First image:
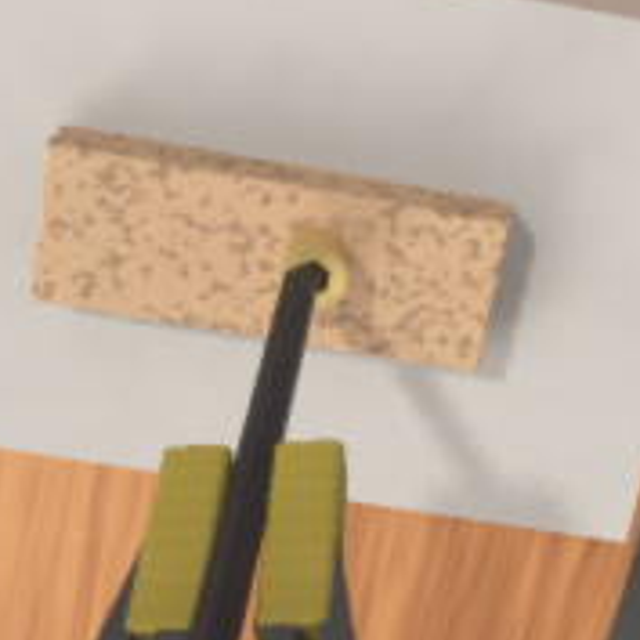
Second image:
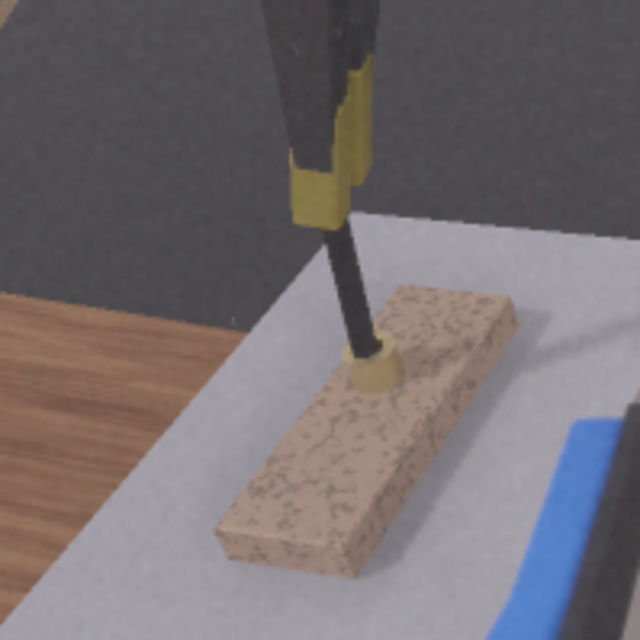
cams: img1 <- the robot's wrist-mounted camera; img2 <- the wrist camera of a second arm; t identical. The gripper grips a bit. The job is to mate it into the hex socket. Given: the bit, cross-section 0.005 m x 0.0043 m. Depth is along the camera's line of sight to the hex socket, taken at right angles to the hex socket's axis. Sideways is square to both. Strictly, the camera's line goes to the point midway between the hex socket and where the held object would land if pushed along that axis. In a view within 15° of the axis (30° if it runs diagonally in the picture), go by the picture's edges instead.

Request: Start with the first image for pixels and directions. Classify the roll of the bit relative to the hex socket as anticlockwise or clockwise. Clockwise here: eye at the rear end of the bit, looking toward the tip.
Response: Anticlockwise
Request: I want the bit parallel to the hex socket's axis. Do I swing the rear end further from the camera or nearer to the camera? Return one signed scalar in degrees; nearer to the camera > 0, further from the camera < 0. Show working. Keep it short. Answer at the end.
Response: If it were straight, the bit would be seen about 26° from end-on
It's seen about 33° from end-on
Its rear end leans 33 - 26 = 7° further from the camera, so its tip points nearer to the camera
Answer: 7
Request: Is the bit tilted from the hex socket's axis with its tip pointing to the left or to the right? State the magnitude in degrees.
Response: 0°
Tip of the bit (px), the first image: (302, 278)
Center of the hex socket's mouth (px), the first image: (311, 278)
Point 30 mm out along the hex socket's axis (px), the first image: (284, 395)
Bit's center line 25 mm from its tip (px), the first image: (273, 394)
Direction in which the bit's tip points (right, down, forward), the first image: [-0.01, -0.41, 0.91]
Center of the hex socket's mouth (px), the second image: (368, 348)
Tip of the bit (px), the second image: (364, 350)
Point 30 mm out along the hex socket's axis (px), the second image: (320, 214)
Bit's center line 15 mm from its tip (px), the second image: (350, 288)
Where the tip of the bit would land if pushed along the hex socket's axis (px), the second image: (365, 352)
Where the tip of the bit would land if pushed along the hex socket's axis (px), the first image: (302, 277)
